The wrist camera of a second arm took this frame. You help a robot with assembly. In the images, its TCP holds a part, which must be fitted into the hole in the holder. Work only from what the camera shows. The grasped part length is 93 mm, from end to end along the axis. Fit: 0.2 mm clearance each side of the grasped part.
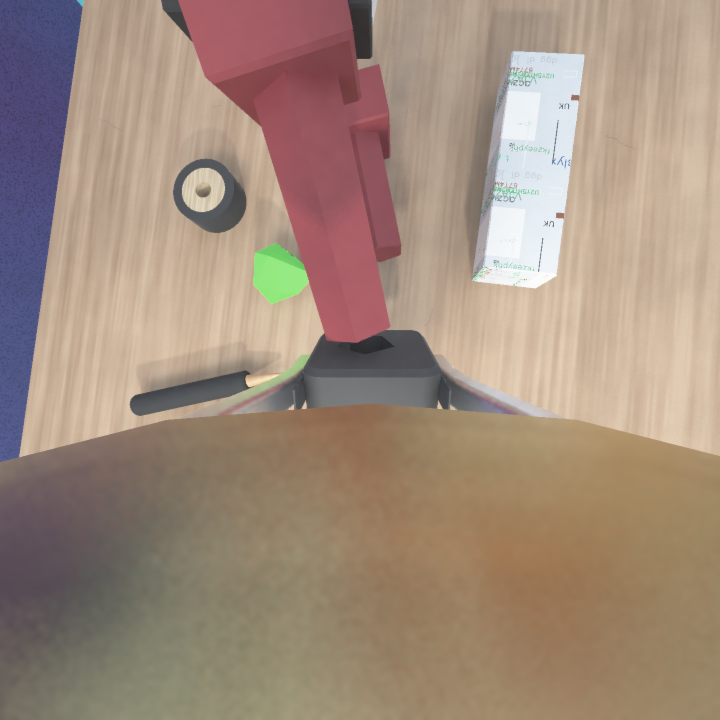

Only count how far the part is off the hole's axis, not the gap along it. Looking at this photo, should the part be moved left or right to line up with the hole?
It should be moved right.
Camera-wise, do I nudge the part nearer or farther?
farther
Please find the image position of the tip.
[359, 331]
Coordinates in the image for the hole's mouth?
[365, 343]
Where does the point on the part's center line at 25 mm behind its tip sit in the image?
[339, 255]
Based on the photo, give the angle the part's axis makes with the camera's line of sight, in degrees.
73
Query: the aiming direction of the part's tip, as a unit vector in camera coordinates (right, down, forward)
[0.22, 0.89, 0.39]
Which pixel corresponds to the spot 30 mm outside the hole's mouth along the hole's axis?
[364, 260]
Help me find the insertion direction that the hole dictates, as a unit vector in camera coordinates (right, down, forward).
[0.00, 0.92, 0.38]
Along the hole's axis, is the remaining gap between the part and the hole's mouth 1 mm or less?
No
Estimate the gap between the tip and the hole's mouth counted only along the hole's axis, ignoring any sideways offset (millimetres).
8.0
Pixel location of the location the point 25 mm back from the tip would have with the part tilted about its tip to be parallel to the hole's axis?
[357, 252]
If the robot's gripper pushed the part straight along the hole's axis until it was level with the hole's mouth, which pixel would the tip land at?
[359, 353]
